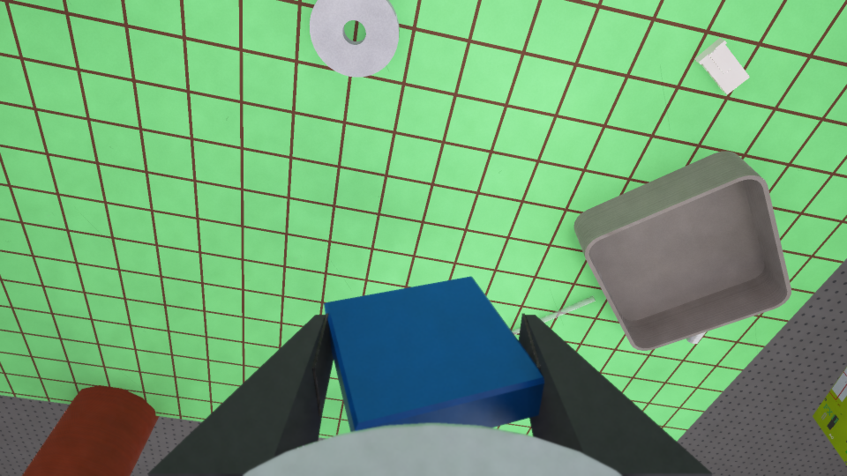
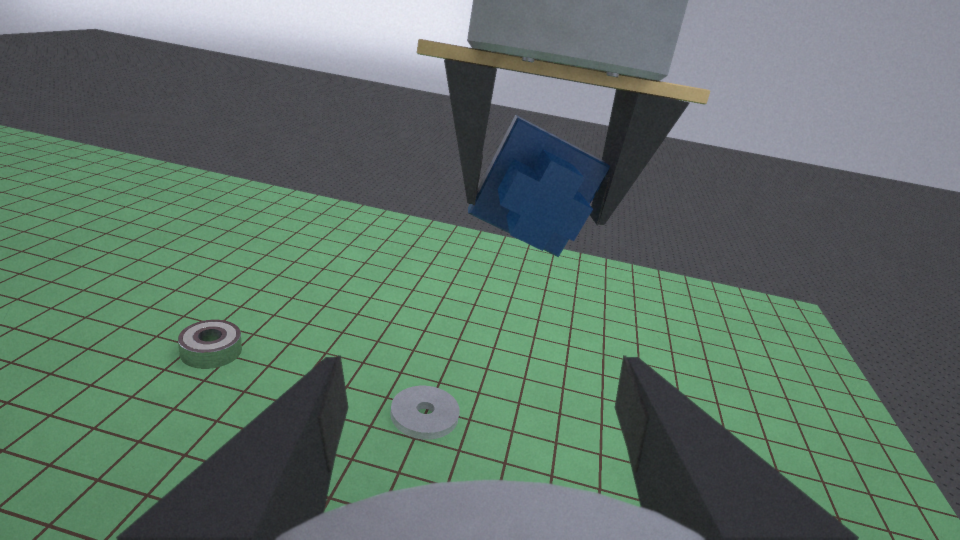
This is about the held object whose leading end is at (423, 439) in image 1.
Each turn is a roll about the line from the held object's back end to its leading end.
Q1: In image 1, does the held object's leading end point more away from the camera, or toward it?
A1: Away
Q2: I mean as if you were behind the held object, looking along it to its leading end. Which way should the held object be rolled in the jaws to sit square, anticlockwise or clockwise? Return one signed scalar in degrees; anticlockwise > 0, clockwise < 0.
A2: -17
